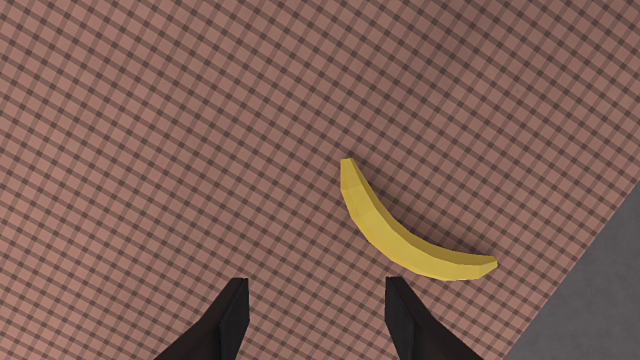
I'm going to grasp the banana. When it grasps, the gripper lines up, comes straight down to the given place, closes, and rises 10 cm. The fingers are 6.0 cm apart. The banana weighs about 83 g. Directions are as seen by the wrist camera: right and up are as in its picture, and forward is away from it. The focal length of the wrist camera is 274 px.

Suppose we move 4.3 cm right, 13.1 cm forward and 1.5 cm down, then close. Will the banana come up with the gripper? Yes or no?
No
